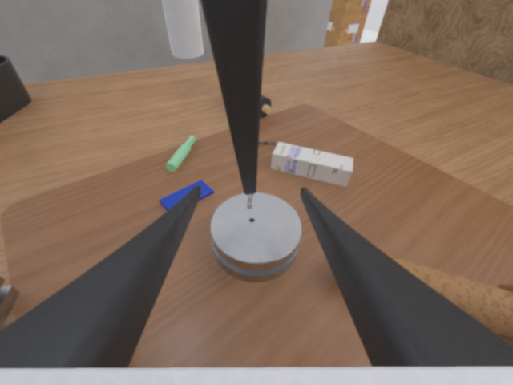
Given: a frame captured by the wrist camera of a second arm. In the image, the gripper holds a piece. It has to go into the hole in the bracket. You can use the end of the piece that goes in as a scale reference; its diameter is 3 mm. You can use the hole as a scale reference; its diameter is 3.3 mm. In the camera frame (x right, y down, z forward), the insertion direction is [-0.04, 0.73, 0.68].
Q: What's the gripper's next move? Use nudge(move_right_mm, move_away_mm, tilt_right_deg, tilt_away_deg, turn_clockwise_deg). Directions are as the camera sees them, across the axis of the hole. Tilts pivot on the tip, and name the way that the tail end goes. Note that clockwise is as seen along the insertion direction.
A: nudge(1.8, -1.0, -1, 0, 0)

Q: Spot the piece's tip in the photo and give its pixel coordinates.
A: (249, 207)

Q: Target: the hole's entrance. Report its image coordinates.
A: (251, 220)

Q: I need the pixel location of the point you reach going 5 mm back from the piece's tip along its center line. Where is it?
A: (249, 201)

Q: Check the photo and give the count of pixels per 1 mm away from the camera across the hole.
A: 1.3

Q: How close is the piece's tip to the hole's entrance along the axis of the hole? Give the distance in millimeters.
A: 9 mm

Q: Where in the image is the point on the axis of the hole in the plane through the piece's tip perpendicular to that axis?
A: (252, 209)

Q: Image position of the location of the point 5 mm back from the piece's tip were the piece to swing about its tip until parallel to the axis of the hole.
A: (249, 201)

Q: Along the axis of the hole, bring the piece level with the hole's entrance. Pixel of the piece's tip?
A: (248, 218)
